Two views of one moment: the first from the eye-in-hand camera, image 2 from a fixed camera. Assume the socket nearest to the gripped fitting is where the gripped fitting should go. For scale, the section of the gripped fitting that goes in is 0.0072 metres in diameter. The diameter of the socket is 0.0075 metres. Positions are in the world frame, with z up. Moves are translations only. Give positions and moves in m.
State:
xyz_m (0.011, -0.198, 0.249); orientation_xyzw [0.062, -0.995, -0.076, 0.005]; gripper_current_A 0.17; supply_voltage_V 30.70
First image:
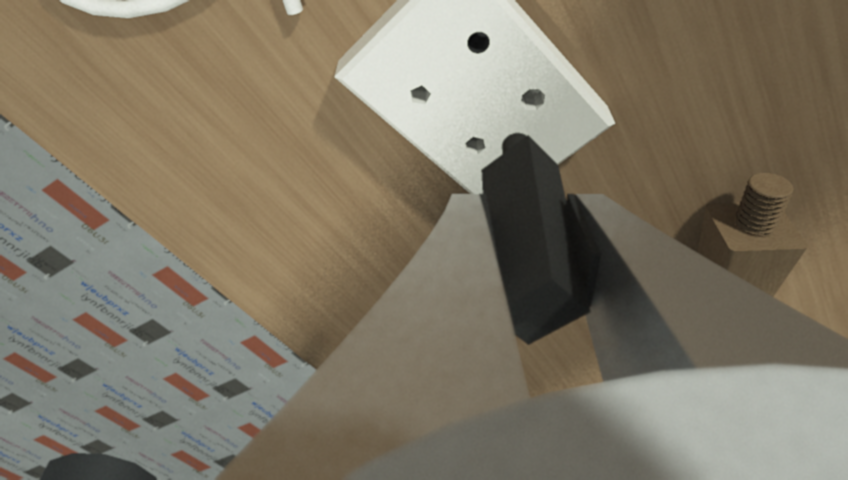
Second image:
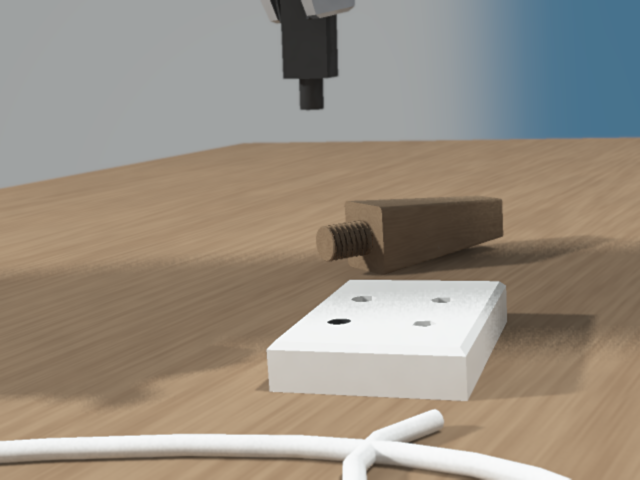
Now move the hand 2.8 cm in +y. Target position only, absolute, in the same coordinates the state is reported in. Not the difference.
(0.011, -0.170, 0.249)
